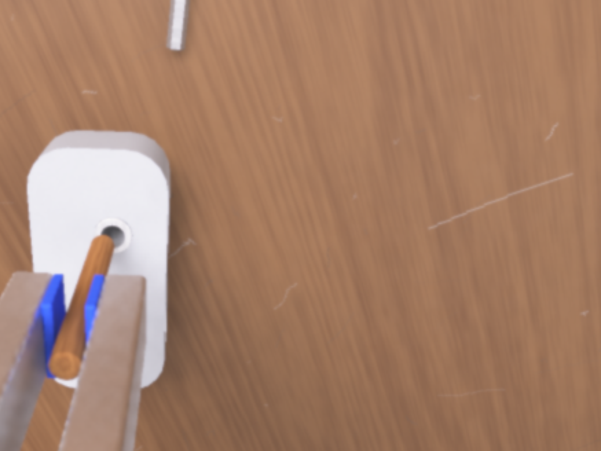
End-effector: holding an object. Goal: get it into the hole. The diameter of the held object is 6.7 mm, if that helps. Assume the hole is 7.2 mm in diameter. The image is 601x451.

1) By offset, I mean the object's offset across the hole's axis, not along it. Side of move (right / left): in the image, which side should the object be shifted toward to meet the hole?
Right
